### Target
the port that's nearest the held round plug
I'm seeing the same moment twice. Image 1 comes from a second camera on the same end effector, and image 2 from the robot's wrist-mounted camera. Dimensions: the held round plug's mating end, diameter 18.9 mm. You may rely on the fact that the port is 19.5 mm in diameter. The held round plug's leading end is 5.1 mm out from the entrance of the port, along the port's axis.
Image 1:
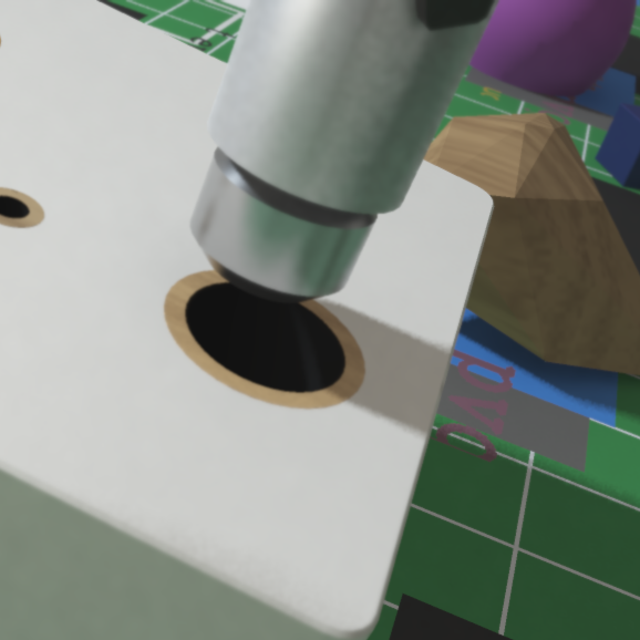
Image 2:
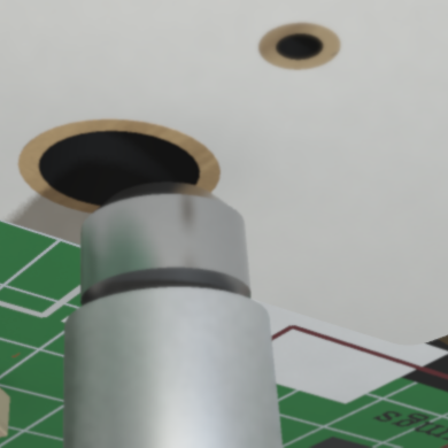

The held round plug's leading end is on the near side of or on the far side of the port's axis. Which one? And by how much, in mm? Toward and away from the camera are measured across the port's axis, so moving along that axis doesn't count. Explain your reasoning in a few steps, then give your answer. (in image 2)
Image 2: tip at x=161, y=207, port at x=119, y=171
Image 1: tip at x=261, y=269, port at x=266, y=335
Let g be the gap along the axis, d the offset away from image 2's camera, and s the offset to the right in image 2
s ≈ 5.2 mm
In image 2 it looks 3.9 mm out along the axis: 0.88 g + 0.47 d - 0.01 s = 3.9
In image 1 it looks -3.6 mm across the axis (right is positive): 0.87 d - 0.49 s = -3.6
Solving: g = 5.1 mm, d = -1.2 mm
So: Near side, 1.2 mm
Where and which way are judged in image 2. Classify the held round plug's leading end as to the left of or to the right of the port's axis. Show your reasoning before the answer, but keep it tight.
Tip at x=161, y=207, port at x=119, y=171
Gap along the axis ≈ 5.1 mm
Pushed straight in, it lands at x=163, y=168
Its miss has a component of 43.8 px right
Scale that way ≈ 8.35 px/mm
Offset = 43.8 / 8.35 = 5.2 mm
So: Right
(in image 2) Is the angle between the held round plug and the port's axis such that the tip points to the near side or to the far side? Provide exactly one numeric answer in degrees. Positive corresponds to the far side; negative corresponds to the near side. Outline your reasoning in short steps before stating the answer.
Tip at x=161, y=207
20 mm back along its center line: x=169, y=380
If it were straight, that would be at x=155, y=378
The difference has a component of 1.4 px to the far side
At about 3.06 px/mm, that's 1.4 / 3.06 = 0.5 mm
Its tail end leans asin(0.5 / 20) = 1° that way, so its tip points to the near side
So: -1
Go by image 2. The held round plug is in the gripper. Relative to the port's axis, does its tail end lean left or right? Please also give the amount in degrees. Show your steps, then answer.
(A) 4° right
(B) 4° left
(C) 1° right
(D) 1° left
Tip at x=161, y=207
20 mm back along its center line: x=169, y=380
If it were straight, that would be at x=155, y=378
The difference has a component of 14.1 px right
At about 9.43 px/mm, that's 14.1 / 9.43 = 1.5 mm
Its tail end leans asin(1.5 / 20) = 4° that way, so its tip points left
So: A
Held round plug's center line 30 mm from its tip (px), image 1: x=367, y=12
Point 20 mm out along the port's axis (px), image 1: x=334, y=184
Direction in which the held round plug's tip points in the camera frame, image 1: [-0.34, 0.78, 0.53]
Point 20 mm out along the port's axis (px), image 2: x=109, y=333
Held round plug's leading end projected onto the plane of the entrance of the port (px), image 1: x=246, y=305
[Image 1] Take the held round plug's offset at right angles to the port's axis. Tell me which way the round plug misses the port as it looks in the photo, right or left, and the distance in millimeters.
Left, 3.5 millimeters
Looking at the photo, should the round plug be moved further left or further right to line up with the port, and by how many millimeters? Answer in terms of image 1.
Further right, 3.5 mm
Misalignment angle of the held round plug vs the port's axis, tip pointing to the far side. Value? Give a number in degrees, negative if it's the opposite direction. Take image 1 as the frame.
-4
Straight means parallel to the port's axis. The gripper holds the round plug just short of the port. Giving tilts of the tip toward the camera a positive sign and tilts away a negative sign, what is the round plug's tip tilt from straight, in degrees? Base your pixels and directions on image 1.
+4°
